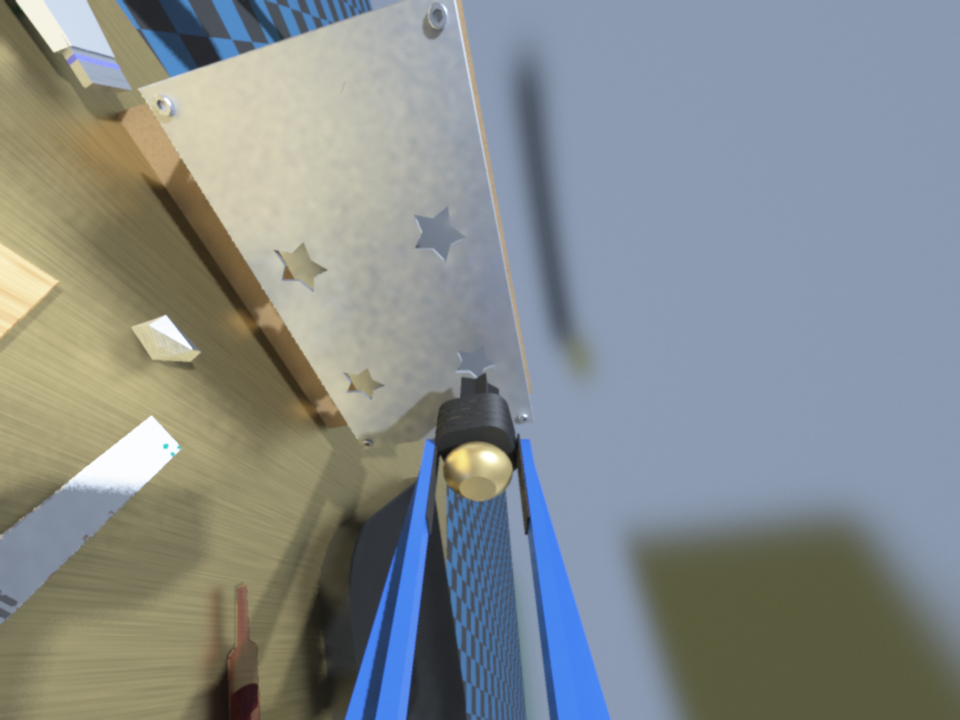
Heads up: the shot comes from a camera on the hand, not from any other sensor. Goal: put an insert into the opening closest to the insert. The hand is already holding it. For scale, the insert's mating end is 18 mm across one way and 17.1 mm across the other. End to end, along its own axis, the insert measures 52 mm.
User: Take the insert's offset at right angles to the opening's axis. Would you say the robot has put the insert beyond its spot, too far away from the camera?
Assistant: Yes
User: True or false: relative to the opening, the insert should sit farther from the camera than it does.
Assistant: False
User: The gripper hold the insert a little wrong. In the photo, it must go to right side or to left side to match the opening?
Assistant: Left side
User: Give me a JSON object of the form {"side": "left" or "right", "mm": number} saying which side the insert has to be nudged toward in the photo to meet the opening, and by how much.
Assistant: {"side": "left", "mm": 2}
